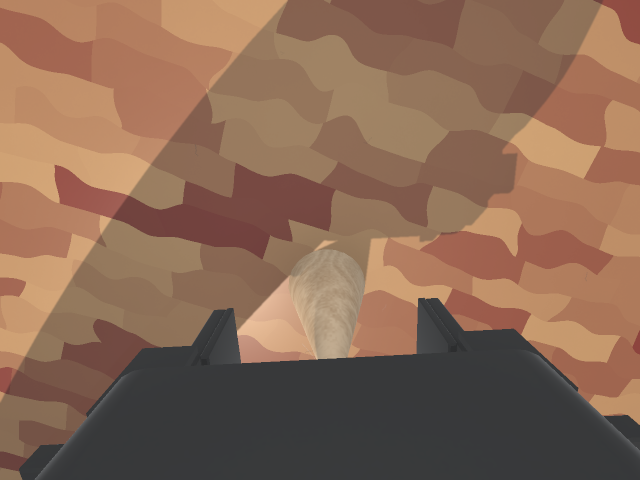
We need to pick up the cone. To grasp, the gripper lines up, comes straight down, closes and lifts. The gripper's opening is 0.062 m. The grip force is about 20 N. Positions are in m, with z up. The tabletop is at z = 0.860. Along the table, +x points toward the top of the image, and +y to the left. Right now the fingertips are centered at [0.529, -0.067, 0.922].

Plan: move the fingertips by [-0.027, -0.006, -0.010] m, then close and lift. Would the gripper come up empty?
Yes

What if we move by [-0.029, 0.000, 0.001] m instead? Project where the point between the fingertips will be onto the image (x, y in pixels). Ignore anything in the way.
[326, 405]
